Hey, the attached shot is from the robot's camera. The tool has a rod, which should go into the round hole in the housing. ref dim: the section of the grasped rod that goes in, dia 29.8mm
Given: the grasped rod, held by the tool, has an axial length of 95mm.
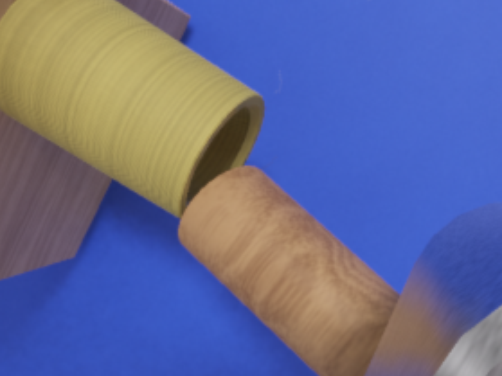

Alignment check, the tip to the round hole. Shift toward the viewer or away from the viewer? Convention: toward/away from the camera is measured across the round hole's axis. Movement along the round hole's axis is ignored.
Toward

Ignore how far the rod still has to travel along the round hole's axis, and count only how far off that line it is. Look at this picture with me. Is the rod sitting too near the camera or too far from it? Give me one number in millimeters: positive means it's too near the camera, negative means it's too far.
-3.3 mm

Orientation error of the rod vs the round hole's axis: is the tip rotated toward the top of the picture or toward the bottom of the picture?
Up

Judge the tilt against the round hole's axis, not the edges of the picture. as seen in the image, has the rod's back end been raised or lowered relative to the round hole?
it's been lowered.

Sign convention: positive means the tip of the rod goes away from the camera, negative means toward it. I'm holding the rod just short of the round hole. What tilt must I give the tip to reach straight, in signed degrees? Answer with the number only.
-16

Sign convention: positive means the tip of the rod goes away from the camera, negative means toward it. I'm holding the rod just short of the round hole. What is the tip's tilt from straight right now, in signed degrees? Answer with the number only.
16

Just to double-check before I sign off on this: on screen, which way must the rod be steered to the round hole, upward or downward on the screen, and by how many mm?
Upward, 11.6 mm
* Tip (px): (224, 209)
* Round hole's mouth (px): (225, 160)
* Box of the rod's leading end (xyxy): [178, 165, 265, 249]
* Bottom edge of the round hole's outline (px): (195, 206)
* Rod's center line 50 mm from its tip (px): (354, 329)
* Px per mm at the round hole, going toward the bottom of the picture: 3.7
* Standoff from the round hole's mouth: 6.0 mm
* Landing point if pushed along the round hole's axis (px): (205, 197)
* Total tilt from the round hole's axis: 19 degrees
